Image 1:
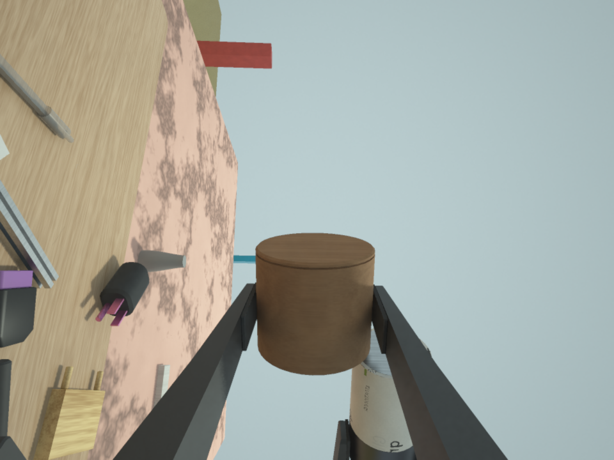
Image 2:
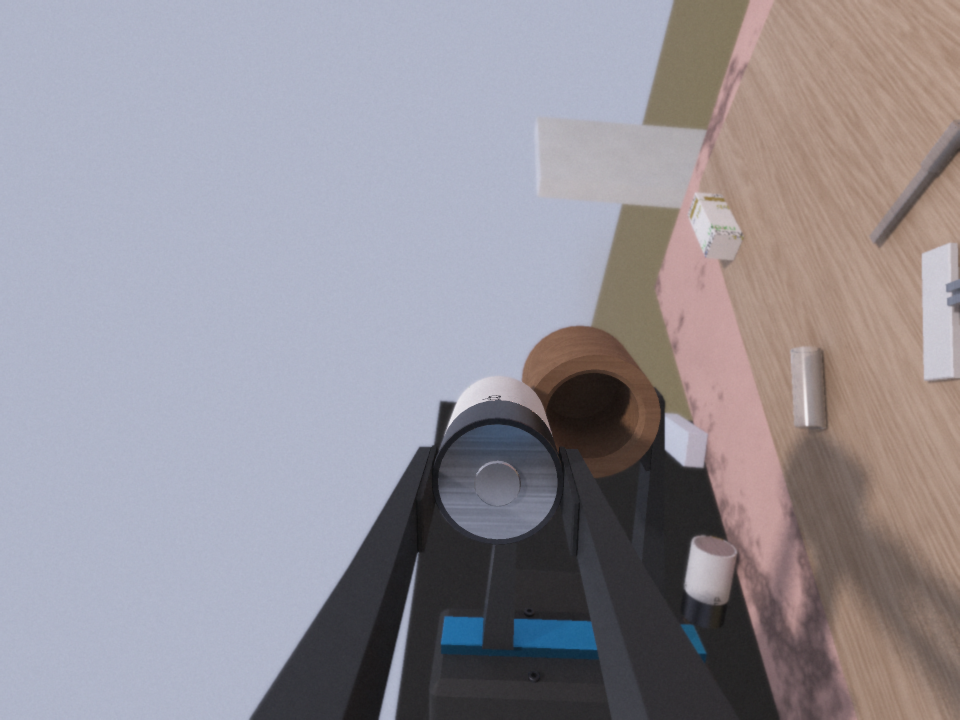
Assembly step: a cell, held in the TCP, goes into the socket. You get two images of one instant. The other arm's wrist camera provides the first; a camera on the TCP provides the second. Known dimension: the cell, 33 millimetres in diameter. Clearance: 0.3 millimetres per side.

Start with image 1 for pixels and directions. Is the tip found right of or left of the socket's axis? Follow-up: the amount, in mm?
33.3 mm right
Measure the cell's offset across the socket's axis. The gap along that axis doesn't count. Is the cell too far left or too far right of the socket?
right
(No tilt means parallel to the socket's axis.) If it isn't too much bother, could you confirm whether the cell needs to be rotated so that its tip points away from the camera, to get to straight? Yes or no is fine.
Yes
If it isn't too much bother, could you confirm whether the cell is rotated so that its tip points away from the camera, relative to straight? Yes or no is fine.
No
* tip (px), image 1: (391,350)
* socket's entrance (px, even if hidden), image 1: (313,341)
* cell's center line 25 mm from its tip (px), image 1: (387,394)
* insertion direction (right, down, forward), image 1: [0.01, -0.98, -0.21]
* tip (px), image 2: (499,421)
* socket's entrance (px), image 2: (592,418)
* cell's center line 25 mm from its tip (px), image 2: (498,441)
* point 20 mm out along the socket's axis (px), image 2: (602,443)
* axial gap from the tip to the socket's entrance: 3.1 mm
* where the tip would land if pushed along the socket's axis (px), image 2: (499,418)
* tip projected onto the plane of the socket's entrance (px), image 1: (392,343)
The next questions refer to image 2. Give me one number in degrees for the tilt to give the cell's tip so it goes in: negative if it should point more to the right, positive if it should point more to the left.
-2°
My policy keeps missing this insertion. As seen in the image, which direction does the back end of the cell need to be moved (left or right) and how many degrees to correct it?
Left, 2 degrees
